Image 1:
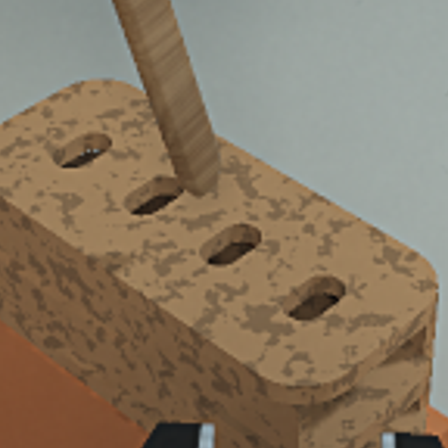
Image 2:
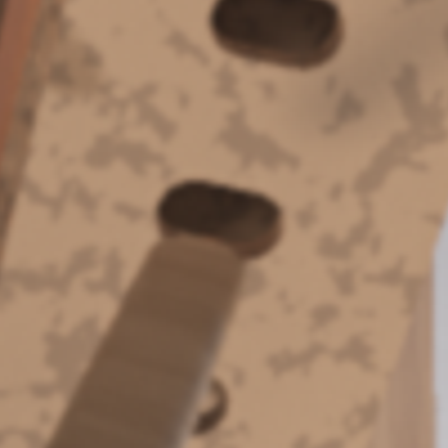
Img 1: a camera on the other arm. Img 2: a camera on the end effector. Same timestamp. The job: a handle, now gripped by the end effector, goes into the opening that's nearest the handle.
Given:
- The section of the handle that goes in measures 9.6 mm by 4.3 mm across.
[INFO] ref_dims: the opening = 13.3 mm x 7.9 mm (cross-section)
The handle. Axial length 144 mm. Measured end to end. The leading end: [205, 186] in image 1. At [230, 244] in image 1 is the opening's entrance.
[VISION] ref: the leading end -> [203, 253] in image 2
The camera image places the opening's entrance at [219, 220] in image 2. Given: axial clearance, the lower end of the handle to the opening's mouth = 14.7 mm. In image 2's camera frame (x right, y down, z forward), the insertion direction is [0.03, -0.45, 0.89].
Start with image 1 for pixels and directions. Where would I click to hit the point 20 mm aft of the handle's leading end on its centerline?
[179, 109]

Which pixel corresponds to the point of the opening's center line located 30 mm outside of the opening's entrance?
[225, 116]

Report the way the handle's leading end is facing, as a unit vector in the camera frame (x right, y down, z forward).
[0.19, 0.65, 0.74]

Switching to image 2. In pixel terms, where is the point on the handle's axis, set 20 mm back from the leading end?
[169, 329]

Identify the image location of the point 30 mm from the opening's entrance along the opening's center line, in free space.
[243, 358]

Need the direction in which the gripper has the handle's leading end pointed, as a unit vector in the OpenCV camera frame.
[0.24, -0.35, 0.90]

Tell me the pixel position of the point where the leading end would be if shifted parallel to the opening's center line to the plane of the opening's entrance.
[194, 191]

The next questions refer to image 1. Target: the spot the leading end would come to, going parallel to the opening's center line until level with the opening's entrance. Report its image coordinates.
[209, 247]

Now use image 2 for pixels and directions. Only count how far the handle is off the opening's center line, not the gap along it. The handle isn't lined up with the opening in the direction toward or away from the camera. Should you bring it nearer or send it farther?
Farther

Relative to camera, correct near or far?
Far

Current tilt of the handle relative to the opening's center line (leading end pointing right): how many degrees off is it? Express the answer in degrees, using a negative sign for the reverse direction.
11

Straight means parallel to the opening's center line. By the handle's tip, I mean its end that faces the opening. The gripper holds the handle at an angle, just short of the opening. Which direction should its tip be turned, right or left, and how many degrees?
Left, 11 degrees

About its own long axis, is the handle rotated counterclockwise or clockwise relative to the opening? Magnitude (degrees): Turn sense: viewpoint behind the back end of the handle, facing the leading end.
1 degree counterclockwise

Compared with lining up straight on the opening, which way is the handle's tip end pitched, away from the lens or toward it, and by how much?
Away from the lens, 7°

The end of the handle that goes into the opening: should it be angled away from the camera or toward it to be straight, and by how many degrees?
Toward the camera, 7°

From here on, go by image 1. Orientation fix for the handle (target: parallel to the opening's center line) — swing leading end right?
No

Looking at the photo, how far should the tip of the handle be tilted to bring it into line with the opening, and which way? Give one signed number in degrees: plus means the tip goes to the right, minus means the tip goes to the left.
-11°
